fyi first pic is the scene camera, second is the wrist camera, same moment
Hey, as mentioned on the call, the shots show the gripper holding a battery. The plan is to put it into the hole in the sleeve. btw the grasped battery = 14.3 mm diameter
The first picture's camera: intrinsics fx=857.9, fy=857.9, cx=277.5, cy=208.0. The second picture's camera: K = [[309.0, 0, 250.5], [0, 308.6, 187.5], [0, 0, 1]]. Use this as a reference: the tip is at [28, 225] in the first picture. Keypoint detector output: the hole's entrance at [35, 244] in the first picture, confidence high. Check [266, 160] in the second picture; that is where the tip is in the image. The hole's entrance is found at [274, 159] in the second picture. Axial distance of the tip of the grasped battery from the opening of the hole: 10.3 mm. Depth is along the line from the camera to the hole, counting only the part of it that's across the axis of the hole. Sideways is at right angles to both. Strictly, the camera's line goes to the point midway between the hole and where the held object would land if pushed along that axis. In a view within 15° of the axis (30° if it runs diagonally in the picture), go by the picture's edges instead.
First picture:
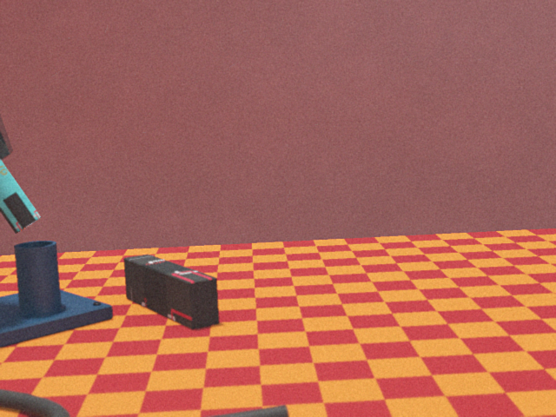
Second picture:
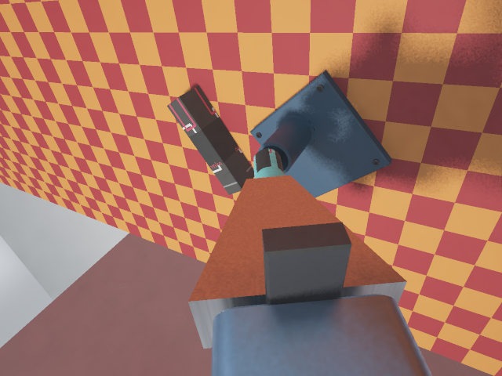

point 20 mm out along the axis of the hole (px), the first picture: [31, 204]
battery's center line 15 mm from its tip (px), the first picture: [10, 200]
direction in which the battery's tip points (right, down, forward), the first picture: [0.54, 0.83, 0.13]
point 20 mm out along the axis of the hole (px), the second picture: [257, 178]
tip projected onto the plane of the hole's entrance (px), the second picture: [275, 150]
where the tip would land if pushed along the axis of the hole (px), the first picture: [30, 246]
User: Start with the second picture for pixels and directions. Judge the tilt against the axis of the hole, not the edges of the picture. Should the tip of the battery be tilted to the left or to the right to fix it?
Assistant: The tip should be tilted to the right.
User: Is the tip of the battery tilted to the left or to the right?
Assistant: The tip is tilted to the left.
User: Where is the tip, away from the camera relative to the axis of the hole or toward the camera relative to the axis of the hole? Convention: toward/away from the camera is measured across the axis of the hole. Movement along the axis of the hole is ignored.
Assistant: toward
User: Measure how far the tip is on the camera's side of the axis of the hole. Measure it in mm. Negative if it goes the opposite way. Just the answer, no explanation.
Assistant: 5
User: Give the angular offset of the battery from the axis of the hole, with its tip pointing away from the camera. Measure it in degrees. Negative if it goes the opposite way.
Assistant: 18
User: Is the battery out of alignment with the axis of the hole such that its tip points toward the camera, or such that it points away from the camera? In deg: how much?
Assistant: 18° away
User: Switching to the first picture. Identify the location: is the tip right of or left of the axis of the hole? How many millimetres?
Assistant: 2 mm left
